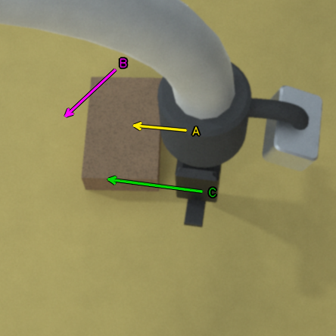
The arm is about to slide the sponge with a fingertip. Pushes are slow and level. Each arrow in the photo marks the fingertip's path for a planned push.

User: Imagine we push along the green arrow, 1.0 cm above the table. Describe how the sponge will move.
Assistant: It slides, and turns clockwise by about 30° (seen from above).
